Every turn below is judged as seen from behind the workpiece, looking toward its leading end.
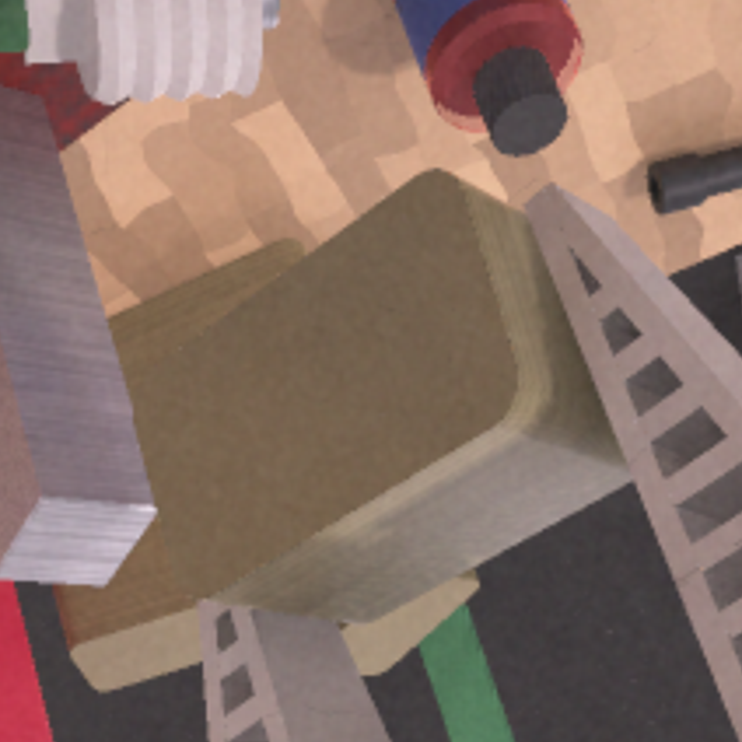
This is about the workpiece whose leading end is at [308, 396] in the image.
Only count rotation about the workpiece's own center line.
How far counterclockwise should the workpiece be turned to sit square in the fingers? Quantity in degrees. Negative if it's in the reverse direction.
-6.6
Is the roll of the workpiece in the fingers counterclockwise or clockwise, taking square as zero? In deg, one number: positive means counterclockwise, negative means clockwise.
+6.6
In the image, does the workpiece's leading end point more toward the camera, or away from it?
toward
